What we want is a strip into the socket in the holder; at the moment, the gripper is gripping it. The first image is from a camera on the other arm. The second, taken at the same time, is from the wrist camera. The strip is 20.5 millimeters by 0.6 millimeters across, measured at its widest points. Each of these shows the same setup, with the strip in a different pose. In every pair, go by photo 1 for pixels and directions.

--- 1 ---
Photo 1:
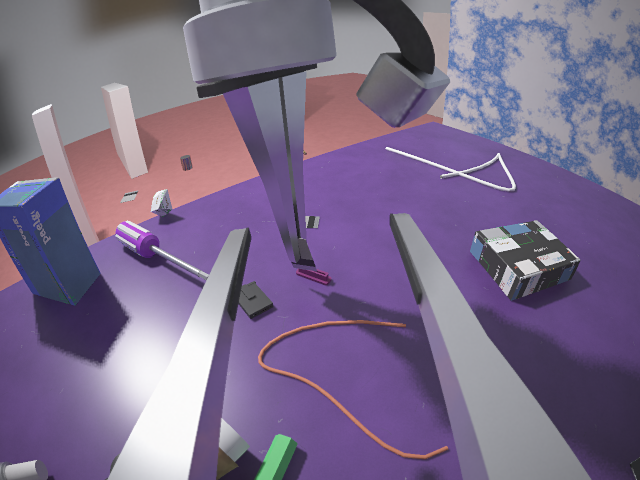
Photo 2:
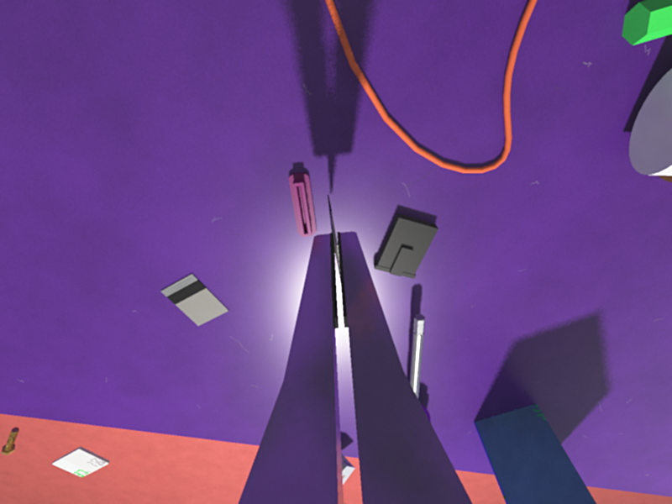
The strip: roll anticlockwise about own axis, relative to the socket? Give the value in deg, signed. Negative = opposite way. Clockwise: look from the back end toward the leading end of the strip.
0
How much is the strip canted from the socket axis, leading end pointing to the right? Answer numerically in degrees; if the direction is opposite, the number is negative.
14
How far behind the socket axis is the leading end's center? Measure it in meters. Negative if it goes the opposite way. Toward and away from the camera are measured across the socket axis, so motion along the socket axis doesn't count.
-0.0102
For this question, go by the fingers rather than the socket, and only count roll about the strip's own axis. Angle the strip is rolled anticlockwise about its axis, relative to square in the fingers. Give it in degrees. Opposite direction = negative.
-1
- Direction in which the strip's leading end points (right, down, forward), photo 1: [0.27, 0.81, 0.52]

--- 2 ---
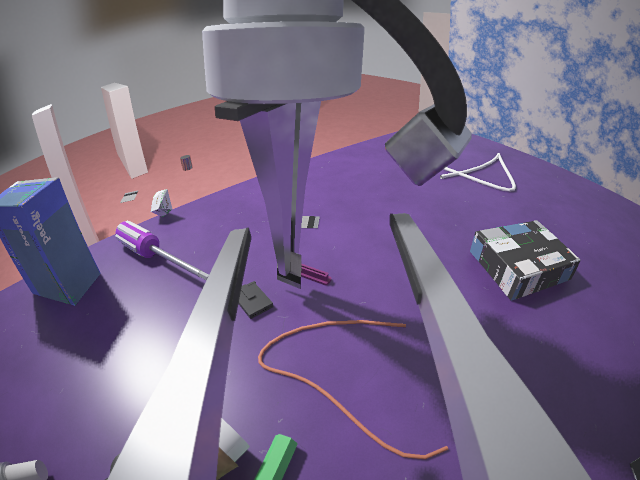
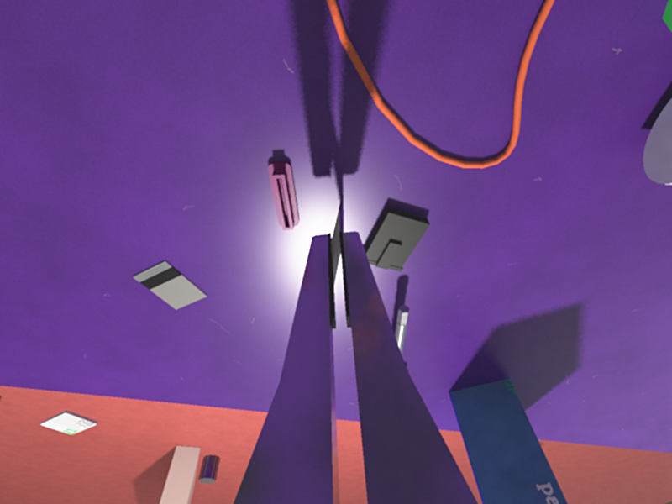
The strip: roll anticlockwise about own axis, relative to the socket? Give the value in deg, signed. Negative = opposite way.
-2
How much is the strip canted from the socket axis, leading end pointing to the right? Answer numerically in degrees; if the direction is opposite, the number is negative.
-6
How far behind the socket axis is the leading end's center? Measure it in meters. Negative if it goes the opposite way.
-0.0139
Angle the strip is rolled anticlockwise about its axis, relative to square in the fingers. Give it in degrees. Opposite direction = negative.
-4
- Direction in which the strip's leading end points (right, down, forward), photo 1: [-0.05, 0.89, 0.45]
